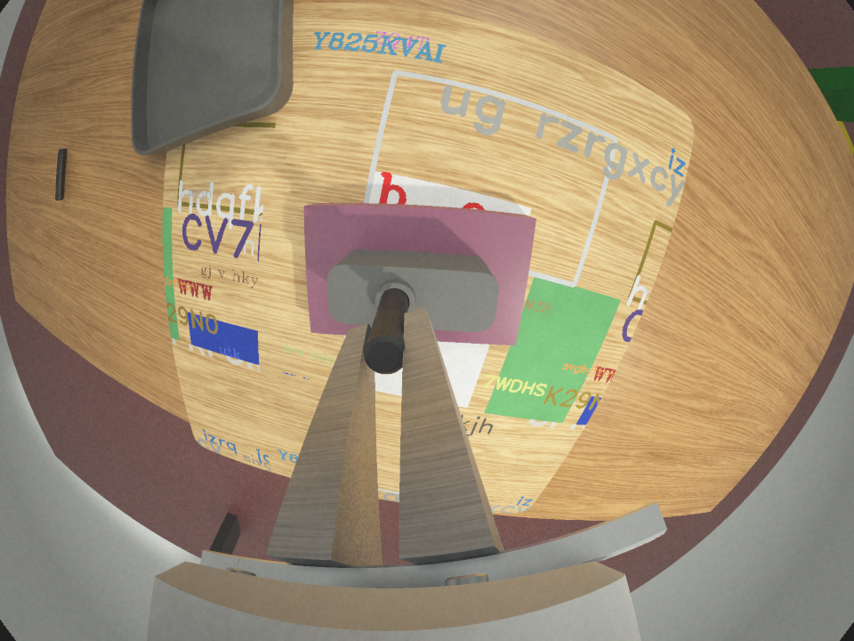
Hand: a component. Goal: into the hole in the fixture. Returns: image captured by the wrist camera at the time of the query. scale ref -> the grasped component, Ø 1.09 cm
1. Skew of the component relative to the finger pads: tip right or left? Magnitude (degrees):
left, 5 degrees

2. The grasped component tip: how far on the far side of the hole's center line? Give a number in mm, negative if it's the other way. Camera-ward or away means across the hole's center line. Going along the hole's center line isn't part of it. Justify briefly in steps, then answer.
Tip at (394, 301), hole at (394, 302)
Gap along the axis ≈ 8.6 mm
Pushed straight in, it lands at (396, 294)
Its miss has a component of 8.5 px towards the camera
Scale that way ≈ 2.21 px/mm
Offset = 8.5 / 2.21 = 3.8 mm
Final answer: -3.8

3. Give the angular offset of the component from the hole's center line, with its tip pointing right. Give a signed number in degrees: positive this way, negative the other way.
-2

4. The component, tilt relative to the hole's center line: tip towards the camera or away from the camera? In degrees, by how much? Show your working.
Tip at (394, 301)
50 mm back along its center line: (385, 355)
If it were straight, that would be at (373, 369)
The difference has a component of 17.0 px towards the camera
At about 3.29 px/mm, that's 17.0 / 3.29 = 5.2 mm
Its back end leans asin(5.2 / 50) = 6° that way, so its tip points away from the camera
Final answer: away, 6 degrees
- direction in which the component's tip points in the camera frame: [-0.05, -0.31, 0.95]
